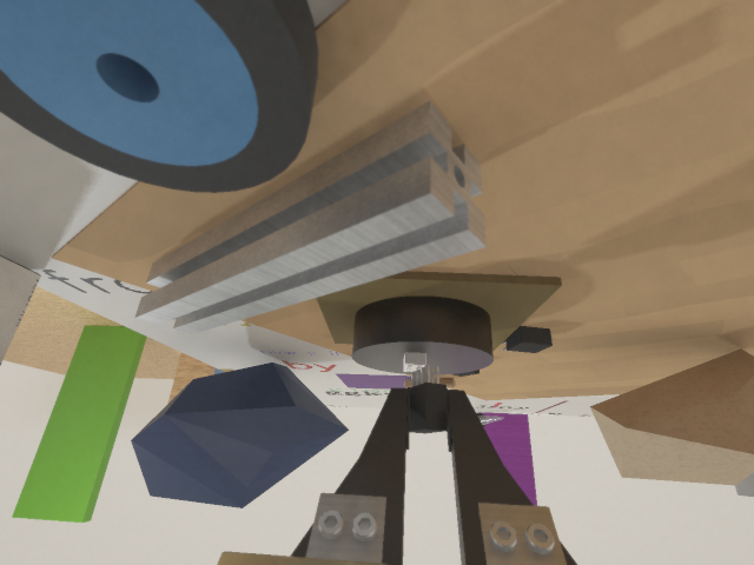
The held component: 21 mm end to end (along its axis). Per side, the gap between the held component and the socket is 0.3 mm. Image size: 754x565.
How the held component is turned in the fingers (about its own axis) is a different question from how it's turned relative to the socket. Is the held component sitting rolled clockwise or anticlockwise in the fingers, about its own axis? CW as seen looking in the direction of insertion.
clockwise
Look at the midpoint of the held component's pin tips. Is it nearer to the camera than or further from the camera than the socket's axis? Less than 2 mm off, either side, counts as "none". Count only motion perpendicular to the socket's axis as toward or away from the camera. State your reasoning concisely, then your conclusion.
Leading end at (425, 369), socket at (414, 368)
Gap along the axis ≈ 3.1 mm
Pushed straight in, it lands at (425, 360)
Its miss has a component of 8.1 px nearer to the camera
Scale that way ≈ 0.59 px/mm
Offset = 8.1 / 0.59 = 13.7 mm
Final answer: nearer
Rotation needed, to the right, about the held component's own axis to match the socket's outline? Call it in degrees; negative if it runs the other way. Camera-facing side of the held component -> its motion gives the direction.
-23
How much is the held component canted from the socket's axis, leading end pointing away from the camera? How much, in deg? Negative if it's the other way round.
1
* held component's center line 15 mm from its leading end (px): (425, 413)
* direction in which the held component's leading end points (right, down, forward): [0.04, -0.90, 0.43]
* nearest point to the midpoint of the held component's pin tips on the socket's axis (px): (414, 376)
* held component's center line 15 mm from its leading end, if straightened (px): (425, 413)
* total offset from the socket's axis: 14.4 mm
